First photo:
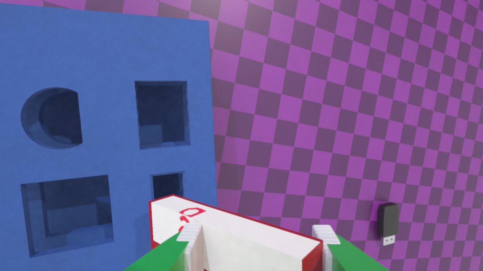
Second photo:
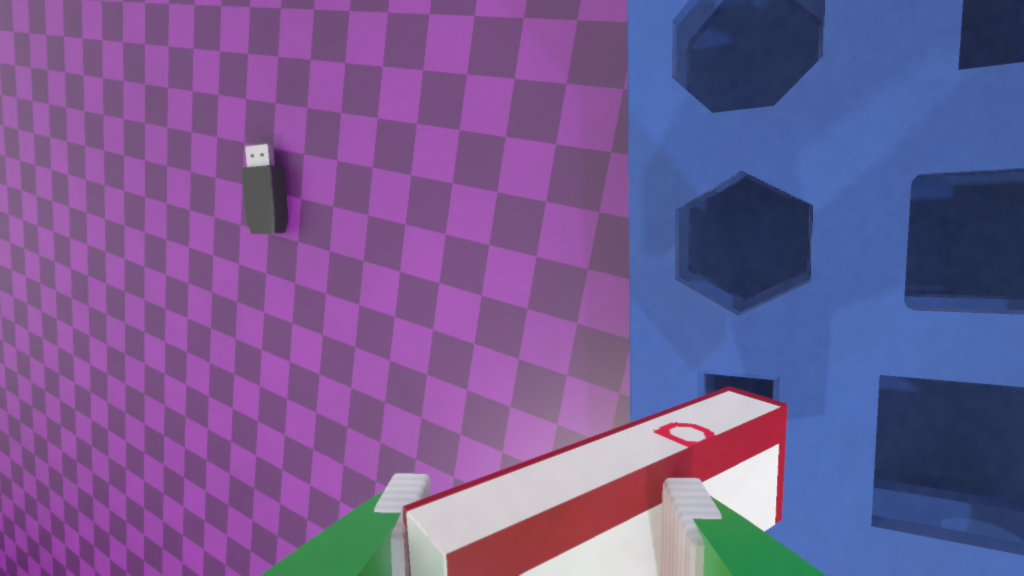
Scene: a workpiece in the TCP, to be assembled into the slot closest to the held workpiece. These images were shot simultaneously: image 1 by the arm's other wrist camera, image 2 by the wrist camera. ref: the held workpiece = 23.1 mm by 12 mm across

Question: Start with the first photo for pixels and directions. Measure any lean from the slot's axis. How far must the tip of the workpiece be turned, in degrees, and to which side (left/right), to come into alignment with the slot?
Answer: 29 degrees, right

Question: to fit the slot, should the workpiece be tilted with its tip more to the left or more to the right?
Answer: right

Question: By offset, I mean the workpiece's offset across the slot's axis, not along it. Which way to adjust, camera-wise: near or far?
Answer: Near.

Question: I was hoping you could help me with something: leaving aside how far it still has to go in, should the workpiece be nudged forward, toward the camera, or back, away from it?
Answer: forward

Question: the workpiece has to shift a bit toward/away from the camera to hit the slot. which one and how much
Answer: toward, 3 mm

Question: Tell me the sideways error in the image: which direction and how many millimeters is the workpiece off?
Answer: Left, 5 mm
